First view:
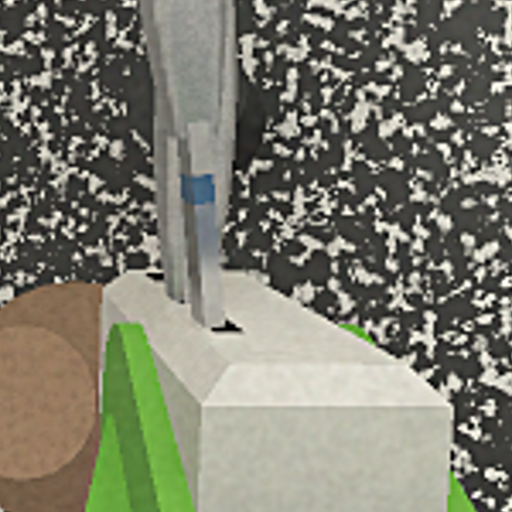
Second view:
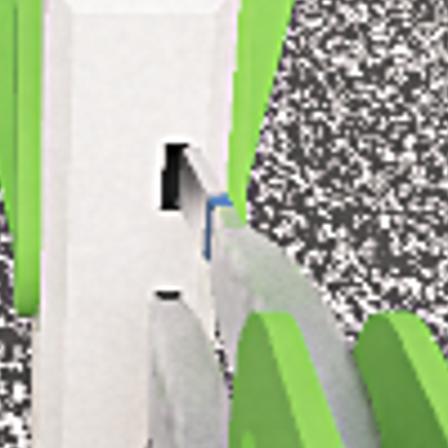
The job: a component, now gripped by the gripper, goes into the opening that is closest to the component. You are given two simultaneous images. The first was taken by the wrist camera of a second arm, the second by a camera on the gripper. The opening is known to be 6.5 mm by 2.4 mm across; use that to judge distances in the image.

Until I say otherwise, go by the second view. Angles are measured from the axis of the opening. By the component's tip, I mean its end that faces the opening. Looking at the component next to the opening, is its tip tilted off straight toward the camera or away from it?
Its tip is tilted off toward the camera.
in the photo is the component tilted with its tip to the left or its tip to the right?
left
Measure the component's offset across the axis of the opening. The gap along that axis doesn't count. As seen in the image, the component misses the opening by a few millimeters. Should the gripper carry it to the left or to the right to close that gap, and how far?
To the left, 1.2 mm
